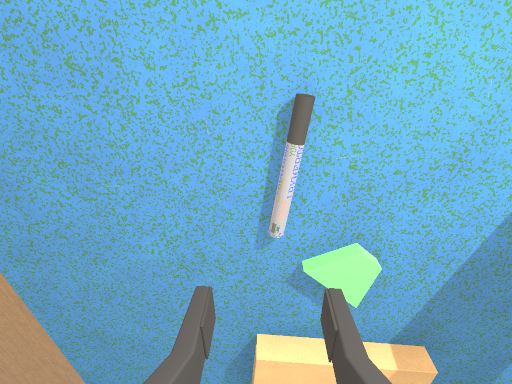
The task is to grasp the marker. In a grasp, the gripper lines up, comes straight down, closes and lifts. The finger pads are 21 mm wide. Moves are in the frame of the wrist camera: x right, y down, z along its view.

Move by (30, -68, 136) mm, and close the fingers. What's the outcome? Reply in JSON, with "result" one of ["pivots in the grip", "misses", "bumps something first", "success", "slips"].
{"result": "success"}
